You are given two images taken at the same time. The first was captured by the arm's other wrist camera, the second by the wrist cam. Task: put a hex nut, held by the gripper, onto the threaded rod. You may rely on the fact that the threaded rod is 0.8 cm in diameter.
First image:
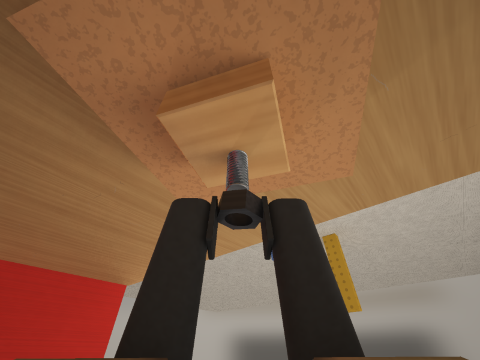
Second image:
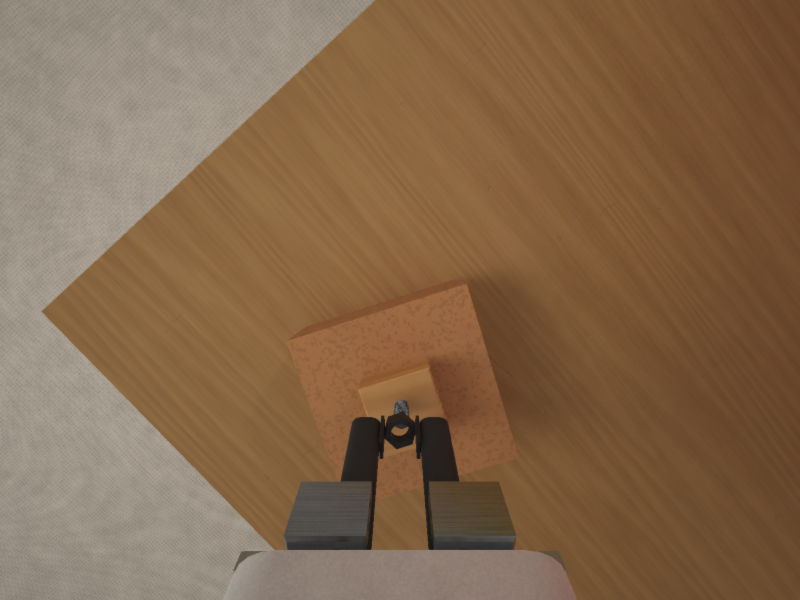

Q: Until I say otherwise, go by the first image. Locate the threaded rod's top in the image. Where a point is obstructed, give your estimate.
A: (237, 191)

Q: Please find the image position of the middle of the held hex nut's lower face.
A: (240, 200)

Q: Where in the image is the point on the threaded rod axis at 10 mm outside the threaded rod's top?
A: (237, 217)

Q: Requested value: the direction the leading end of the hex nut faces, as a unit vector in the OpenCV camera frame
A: [0.08, -0.78, 0.61]

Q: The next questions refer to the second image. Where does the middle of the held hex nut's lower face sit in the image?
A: (399, 426)

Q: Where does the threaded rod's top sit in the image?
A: (401, 421)

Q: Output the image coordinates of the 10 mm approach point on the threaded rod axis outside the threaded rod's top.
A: (401, 432)

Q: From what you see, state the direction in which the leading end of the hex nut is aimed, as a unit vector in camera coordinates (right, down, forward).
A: [-0.08, -0.08, 0.99]

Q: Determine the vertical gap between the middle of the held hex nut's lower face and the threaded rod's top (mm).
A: 4

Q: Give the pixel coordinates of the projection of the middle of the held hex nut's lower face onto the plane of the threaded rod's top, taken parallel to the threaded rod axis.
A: (399, 422)

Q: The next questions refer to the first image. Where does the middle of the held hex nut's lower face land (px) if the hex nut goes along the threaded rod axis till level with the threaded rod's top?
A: (240, 190)

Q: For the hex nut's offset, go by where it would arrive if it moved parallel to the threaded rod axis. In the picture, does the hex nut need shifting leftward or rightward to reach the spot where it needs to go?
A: It needs shifting leftward.

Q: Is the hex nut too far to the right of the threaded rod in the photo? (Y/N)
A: Y

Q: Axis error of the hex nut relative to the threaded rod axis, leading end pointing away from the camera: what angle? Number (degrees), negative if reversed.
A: -2.2

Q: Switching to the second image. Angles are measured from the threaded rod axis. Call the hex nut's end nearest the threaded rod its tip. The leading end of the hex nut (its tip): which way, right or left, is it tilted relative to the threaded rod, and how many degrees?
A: Left, 4.8°

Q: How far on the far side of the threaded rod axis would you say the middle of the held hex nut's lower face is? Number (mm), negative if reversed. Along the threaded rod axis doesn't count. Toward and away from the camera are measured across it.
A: 0
